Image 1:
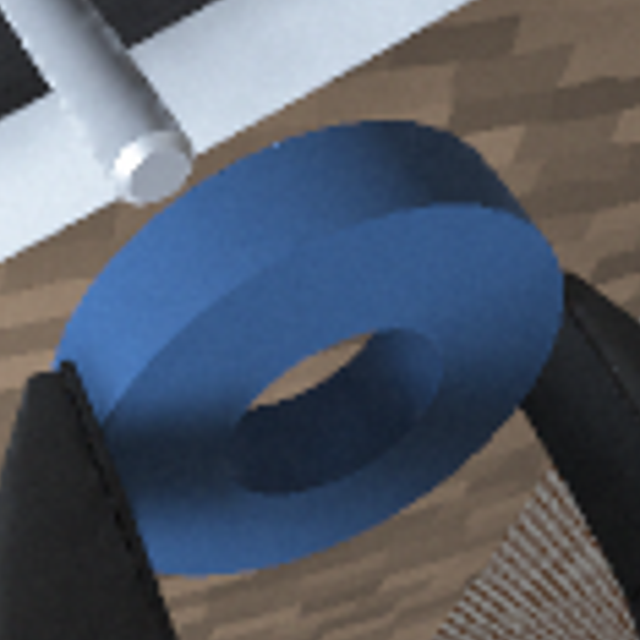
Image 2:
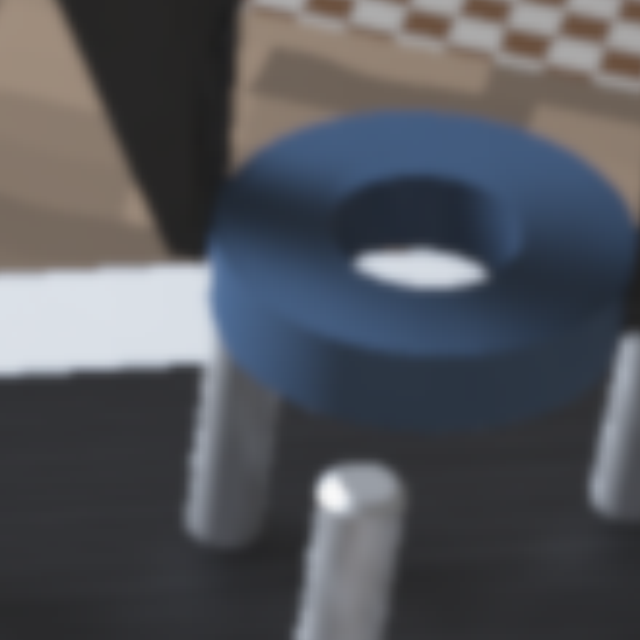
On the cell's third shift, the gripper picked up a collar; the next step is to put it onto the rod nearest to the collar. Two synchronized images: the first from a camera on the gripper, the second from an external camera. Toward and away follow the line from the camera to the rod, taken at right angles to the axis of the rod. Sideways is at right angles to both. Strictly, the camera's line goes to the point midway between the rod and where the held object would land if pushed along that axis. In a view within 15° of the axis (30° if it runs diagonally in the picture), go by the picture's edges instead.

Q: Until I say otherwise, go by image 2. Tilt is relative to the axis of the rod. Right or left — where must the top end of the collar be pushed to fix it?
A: It must be pushed to the right.

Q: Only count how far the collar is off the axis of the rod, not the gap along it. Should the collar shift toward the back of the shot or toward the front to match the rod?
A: Toward the front

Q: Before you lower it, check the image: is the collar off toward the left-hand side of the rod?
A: No

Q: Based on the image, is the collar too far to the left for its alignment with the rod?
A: No

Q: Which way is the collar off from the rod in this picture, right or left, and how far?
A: Right, 2.5 mm
